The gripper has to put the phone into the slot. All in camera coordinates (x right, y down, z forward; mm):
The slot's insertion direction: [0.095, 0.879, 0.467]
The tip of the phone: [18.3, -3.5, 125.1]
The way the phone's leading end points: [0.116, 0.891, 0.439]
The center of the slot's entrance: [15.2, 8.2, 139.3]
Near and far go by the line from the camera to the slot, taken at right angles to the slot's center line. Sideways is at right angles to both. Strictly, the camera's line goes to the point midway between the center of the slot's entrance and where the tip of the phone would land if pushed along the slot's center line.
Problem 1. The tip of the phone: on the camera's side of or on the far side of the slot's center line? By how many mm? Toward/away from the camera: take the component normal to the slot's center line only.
6.5 mm to the camera's side

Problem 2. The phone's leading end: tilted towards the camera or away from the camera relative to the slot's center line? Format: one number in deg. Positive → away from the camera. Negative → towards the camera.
-1.6

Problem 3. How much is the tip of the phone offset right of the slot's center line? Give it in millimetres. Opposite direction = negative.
+5.3

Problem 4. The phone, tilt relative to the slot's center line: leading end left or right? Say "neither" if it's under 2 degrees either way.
neither
